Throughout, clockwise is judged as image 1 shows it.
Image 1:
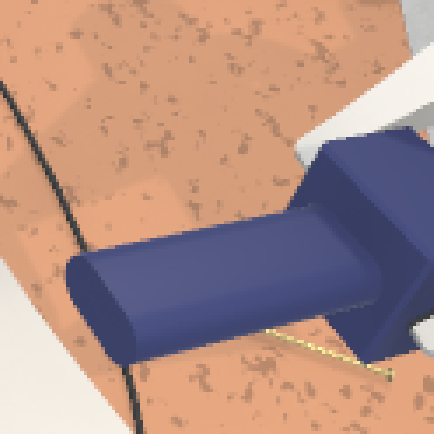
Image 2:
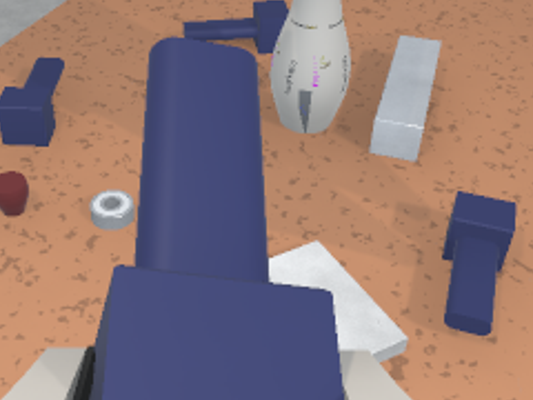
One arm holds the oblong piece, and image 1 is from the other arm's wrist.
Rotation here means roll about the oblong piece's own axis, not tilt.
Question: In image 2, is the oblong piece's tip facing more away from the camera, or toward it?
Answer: Away
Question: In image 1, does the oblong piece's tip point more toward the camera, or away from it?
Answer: Toward
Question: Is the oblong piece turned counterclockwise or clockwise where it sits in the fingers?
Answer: Counterclockwise
